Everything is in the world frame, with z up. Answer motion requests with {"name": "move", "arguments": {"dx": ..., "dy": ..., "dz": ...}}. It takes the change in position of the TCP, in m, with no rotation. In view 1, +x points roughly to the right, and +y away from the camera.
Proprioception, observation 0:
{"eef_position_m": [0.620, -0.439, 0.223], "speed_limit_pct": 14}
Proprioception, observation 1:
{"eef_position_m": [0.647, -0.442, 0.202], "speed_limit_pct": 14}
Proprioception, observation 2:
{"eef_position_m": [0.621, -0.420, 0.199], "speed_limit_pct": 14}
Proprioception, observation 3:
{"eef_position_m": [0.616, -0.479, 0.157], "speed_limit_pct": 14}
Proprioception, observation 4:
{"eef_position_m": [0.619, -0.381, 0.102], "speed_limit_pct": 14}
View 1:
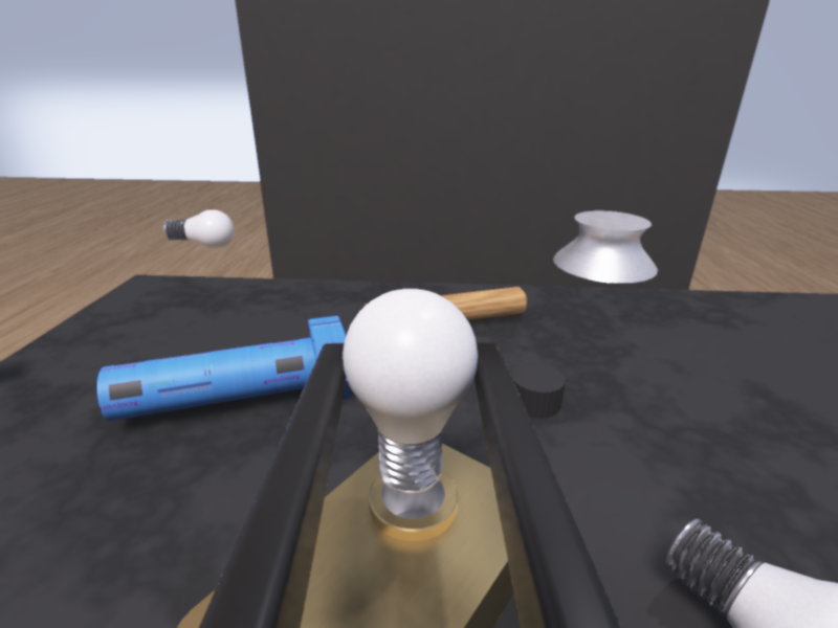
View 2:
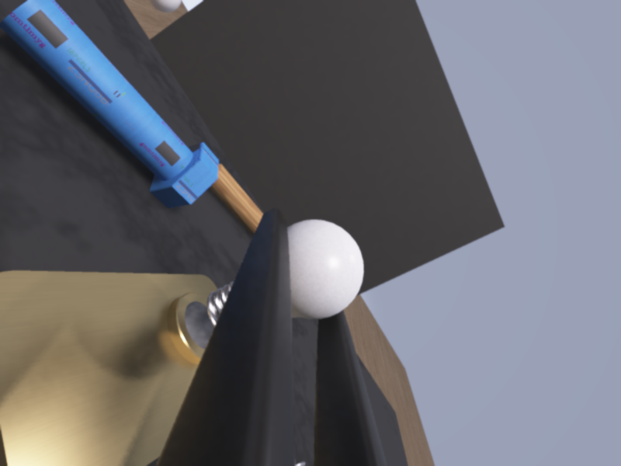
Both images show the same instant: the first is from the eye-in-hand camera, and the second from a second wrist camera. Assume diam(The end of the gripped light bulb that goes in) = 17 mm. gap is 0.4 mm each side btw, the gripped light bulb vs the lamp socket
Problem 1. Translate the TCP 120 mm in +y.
{"name": "move", "arguments": {"dx": 0.000, "dy": 0.120, "dz": 0.000}}

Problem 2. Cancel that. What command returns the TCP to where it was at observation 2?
{"name": "move", "arguments": {"dx": 0.002, "dy": -0.039, "dz": 0.097}}

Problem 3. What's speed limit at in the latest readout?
14%
